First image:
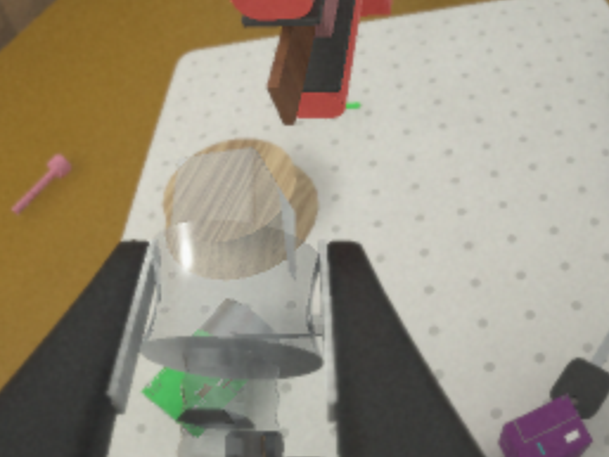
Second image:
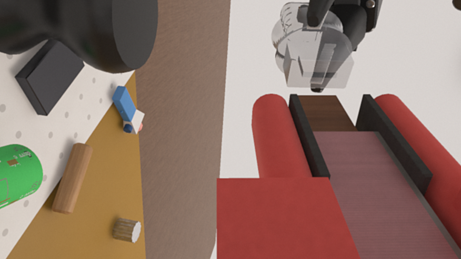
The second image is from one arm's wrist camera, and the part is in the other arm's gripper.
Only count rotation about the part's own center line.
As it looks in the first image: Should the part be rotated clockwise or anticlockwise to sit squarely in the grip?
Clockwise
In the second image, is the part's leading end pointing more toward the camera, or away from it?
Toward
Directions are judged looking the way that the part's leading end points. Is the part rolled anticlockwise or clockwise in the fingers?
Anticlockwise
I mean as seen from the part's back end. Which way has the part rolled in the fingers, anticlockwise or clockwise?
Anticlockwise
